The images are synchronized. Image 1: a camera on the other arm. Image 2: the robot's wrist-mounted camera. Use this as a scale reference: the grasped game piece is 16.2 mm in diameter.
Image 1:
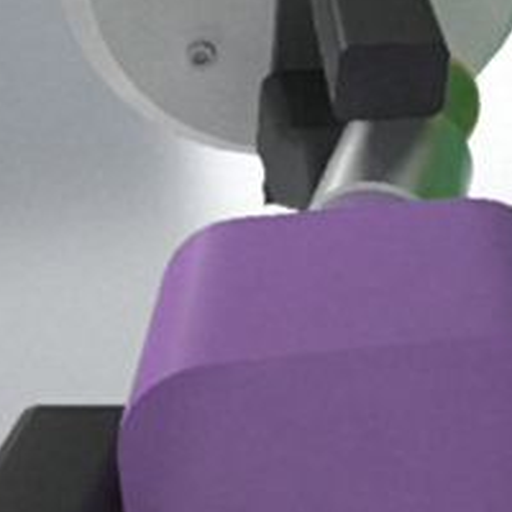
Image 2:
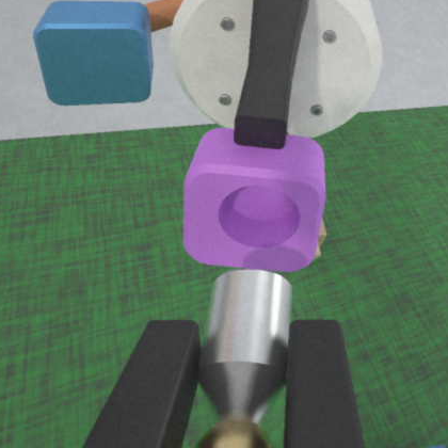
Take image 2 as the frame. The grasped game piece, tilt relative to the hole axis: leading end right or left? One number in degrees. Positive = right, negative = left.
-2
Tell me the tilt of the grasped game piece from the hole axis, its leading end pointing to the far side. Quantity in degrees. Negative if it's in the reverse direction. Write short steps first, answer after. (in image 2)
If it were straight, the grasped game piece would be seen about 52° from end-on
It's seen about 66° from end-on
Its back end leans 66 - 52 = 14° to the far side, so its leading end points to the near side
Answer: -14
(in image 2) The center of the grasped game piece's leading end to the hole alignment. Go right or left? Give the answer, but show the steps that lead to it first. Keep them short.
Leading end at (253, 286), hole at (259, 217)
Gap along the axis ≈ 15.4 mm
Pushed straight in, it lands at (261, 228)
Its miss has a component of 3.3 px right
Scale that way ≈ 4.24 px/mm
Offset = 3.3 / 4.24 = 0.8 mm
Answer: left
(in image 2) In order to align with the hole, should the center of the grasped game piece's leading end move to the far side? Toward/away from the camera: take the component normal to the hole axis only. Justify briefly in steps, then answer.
Image 2: leading end at (253, 286), hole at (259, 217)
Image 1: leading end at (374, 255), hole at (334, 376)
Let g be the gap along the axis, d the offset away from image 2's camera, and s the offset to the right in image 2
s ≈ 0.8 mm
In image 2 it looks 13.3 mm out along the axis: 0.7 g + 0.71 d = 13.3
In image 1 it looks 3.5 mm across the axis (right is positive): 0.99 d + 0.11 s = 3.5
Solving: g = 15.5 mm, d = 3.4 mm
Answer: no
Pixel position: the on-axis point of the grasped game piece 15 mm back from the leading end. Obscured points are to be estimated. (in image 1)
(404, 166)
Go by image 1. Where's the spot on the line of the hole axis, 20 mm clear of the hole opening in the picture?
(341, 222)
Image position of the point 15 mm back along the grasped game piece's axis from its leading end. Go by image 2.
(243, 374)
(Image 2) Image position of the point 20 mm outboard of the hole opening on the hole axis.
(247, 295)
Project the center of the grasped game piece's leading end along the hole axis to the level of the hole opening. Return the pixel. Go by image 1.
(375, 379)
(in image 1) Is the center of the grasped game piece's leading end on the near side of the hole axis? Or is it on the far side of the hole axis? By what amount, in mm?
0.5 mm to the far side
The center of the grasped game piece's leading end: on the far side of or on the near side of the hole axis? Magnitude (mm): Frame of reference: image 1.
0.5 mm to the far side
